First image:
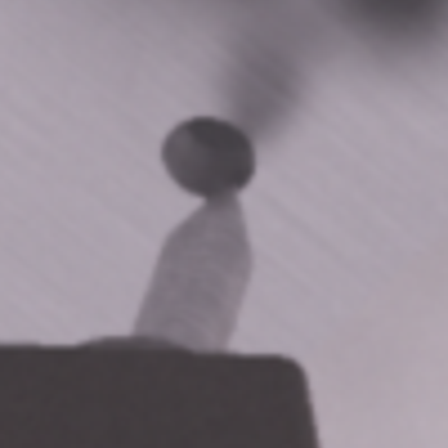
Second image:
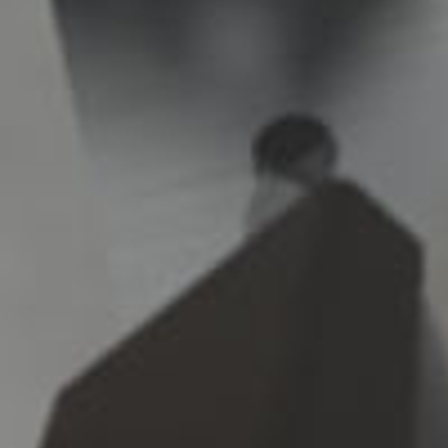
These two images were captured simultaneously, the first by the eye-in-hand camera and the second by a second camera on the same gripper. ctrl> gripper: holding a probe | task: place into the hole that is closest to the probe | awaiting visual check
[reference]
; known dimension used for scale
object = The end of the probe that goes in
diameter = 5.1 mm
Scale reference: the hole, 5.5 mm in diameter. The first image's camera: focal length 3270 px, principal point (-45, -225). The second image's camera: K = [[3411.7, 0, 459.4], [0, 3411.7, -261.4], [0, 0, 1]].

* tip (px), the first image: (231, 188)
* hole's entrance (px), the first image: (208, 158)
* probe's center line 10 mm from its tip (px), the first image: (199, 282)
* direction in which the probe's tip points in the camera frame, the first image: [0.25, -0.39, 0.89]
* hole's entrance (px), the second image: (294, 155)
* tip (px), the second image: (269, 175)
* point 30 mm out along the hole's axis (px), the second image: (357, 371)
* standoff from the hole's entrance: 1.5 mm
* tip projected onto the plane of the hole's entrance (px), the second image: (267, 165)
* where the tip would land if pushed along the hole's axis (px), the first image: (236, 174)
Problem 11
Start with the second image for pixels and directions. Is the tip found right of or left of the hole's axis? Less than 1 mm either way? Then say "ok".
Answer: left
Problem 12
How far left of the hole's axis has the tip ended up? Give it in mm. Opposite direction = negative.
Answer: 1.8
